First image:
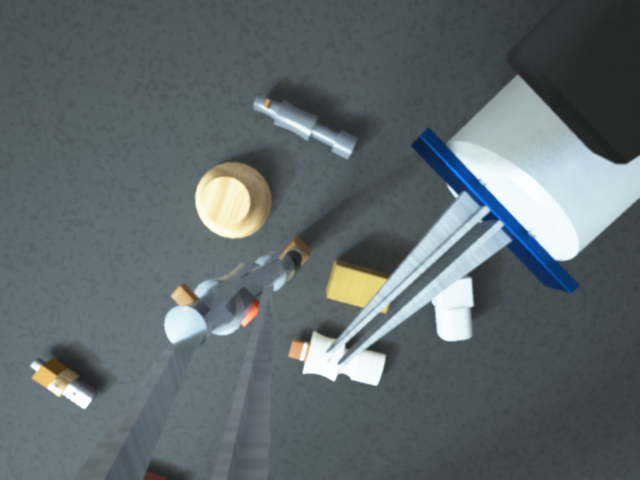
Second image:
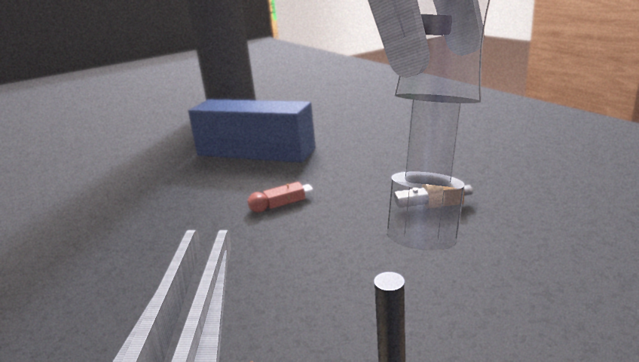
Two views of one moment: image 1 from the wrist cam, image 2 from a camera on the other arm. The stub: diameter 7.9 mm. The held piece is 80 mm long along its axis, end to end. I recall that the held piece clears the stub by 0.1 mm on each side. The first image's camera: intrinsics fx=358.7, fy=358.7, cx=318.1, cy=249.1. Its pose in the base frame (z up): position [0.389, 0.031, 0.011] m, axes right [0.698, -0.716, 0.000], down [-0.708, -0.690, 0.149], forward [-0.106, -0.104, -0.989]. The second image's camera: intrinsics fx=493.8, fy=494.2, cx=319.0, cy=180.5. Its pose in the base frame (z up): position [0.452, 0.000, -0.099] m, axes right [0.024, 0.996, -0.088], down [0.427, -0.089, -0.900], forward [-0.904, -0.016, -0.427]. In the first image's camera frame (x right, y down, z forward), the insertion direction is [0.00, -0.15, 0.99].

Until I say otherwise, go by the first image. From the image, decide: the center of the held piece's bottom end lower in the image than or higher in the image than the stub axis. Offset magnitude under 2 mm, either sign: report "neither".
Higher
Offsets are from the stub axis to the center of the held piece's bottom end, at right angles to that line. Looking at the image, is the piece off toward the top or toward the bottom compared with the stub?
It's off toward the top of the image.
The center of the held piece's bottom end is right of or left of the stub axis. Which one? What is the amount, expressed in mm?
2.2 mm left
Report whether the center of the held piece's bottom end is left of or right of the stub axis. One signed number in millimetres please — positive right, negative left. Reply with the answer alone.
-2.2
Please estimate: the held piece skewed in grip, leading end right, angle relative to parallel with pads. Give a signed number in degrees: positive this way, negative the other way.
13
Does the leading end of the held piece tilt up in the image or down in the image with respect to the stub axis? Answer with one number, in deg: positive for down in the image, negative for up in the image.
-1
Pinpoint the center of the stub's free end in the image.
(286, 276)
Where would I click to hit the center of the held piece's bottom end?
(278, 267)
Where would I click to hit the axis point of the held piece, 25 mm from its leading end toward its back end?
(259, 279)
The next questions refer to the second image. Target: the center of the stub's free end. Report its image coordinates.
(389, 281)
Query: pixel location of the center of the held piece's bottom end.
(421, 237)
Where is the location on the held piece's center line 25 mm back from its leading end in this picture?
(432, 135)
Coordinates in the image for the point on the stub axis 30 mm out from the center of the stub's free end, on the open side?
(385, 178)
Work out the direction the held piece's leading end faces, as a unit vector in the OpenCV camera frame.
[-0.05, 0.96, 0.26]
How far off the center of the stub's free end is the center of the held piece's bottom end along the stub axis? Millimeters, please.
15.7 mm
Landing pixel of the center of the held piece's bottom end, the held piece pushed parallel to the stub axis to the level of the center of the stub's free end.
(421, 289)
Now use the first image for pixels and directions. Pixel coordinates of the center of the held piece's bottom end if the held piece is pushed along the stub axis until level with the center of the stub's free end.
(281, 261)
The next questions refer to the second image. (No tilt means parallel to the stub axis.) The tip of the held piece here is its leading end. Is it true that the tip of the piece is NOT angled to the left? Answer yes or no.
no
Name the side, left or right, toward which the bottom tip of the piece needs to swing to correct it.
right
